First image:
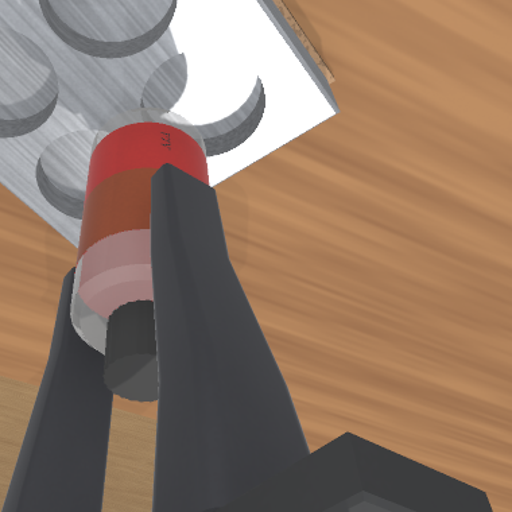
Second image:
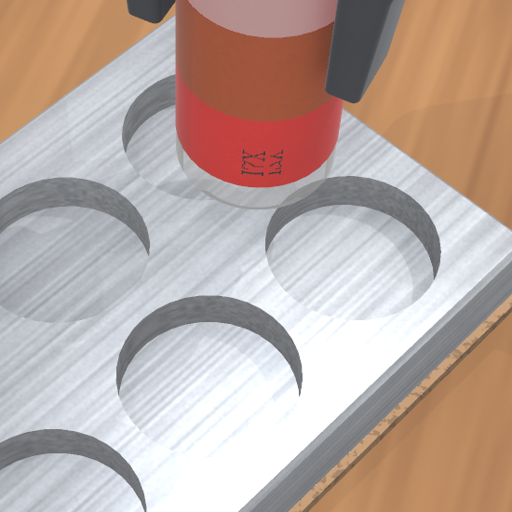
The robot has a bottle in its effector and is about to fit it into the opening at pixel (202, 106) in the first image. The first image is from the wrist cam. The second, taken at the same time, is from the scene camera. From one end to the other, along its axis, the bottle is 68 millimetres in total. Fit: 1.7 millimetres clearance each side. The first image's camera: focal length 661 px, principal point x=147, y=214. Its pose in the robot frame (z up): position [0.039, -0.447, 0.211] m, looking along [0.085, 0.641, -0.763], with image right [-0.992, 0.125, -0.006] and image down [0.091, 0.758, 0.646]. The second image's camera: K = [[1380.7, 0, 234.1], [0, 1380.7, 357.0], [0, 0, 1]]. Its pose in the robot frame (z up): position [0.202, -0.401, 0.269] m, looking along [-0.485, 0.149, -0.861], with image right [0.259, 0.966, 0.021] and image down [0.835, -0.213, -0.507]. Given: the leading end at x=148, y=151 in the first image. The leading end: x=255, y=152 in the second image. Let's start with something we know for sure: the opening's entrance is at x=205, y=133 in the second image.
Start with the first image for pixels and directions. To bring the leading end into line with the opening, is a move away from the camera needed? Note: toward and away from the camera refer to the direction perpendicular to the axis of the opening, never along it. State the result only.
no
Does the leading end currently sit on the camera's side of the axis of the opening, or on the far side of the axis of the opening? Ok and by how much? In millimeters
6.2 mm to the far side
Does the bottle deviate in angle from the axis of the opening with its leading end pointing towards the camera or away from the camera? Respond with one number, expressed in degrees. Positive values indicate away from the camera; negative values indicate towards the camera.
-1
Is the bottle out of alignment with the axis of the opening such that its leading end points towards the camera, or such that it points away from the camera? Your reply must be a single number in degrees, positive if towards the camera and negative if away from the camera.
1
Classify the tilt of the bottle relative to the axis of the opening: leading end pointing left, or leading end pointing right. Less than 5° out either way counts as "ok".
ok
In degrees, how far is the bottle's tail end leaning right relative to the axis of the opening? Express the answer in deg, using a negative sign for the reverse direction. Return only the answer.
0
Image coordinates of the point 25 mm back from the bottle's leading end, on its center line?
x=147, y=217
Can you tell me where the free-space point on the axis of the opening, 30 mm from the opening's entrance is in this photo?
x=210, y=176
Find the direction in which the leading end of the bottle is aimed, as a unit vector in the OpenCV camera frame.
[0.01, -0.66, 0.75]
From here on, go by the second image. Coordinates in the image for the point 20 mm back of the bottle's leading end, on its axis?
x=260, y=76
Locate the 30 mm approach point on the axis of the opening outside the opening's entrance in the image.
x=206, y=20
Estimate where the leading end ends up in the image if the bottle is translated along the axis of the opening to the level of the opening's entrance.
x=253, y=186
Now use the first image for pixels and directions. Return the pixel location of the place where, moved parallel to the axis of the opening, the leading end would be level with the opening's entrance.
x=148, y=129
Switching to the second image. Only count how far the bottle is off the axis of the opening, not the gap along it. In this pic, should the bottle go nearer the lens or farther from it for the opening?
Farther
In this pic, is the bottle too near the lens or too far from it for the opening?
Too near
